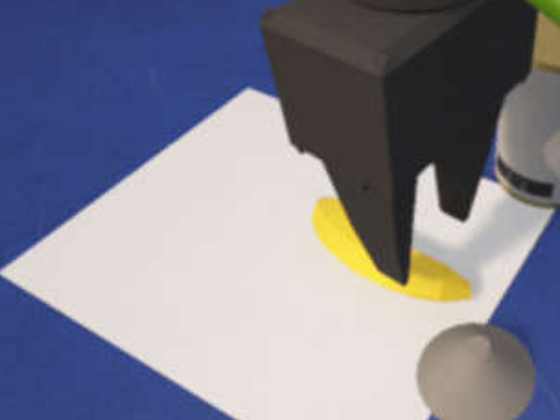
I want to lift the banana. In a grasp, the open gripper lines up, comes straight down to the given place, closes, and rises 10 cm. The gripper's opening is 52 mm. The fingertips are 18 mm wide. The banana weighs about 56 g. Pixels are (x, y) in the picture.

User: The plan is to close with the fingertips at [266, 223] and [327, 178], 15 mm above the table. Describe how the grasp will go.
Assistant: The fingers miss it, and close on air.
